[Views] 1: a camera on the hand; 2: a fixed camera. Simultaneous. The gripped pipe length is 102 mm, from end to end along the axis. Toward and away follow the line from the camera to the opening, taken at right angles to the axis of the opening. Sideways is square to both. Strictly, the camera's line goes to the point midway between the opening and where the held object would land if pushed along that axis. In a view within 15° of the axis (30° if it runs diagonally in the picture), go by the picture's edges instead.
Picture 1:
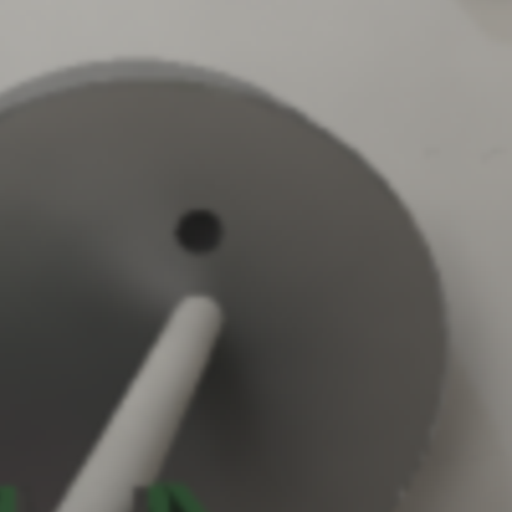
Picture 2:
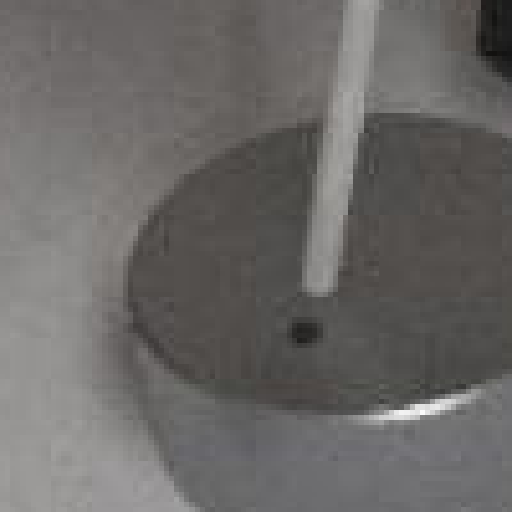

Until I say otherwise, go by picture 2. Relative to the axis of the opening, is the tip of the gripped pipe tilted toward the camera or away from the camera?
away

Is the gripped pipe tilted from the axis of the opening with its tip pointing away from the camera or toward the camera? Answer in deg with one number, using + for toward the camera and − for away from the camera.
-4

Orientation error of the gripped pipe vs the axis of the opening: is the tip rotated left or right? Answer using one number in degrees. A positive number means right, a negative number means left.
-12

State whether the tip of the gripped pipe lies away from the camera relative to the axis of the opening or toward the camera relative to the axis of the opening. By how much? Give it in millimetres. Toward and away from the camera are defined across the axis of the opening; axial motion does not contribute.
12.3 mm away
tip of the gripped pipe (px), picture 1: [198, 317]
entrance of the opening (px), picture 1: [199, 231]
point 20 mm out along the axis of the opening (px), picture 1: [214, 264]
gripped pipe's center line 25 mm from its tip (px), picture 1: [172, 370]
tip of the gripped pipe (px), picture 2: [318, 282]
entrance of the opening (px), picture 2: [305, 331]
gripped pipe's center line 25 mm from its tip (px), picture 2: [334, 179]
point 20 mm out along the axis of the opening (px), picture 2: [293, 246]
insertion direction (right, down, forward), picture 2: [0.02, 0.72, 0.69]
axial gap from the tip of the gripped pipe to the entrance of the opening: 0.9 mm
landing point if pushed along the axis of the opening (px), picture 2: [318, 285]
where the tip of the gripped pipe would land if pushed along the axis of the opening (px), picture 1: [197, 316]
